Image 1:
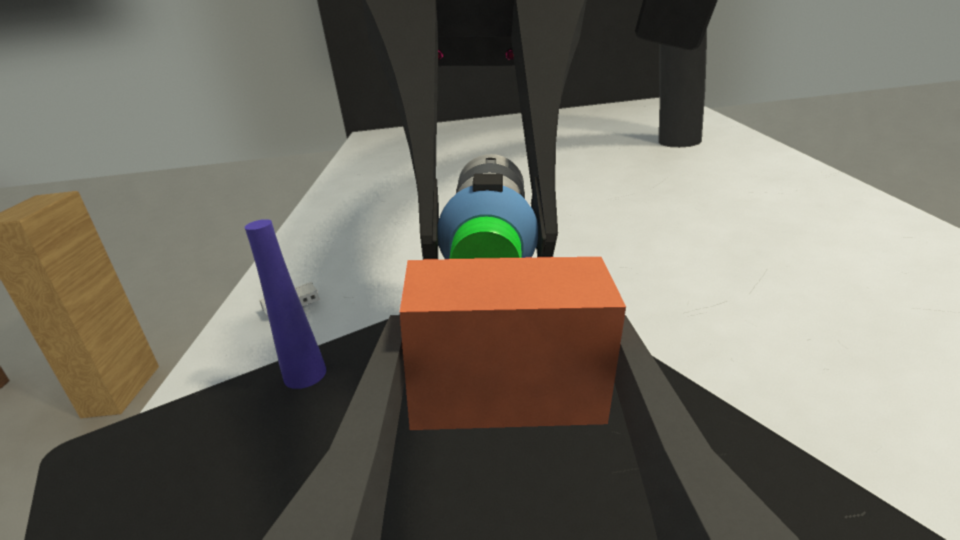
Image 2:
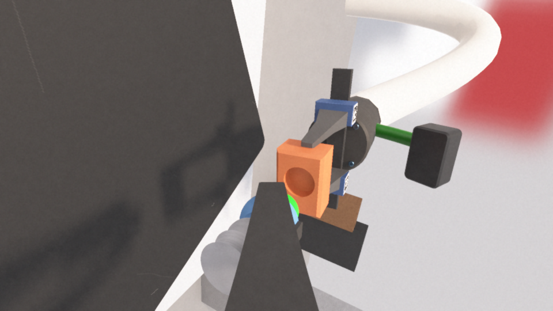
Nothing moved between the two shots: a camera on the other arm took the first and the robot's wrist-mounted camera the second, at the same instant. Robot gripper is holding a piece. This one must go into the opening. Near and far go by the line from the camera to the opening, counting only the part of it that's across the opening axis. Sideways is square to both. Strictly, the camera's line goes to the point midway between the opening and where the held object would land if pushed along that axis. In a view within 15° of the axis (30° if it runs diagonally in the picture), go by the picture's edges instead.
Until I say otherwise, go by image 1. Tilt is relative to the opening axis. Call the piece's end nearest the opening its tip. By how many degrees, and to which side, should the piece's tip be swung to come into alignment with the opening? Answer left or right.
4.9 degrees, right
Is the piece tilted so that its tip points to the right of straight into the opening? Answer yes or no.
no
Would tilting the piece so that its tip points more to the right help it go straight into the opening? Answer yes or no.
yes
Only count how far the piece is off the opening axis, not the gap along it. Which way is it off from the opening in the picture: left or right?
Left
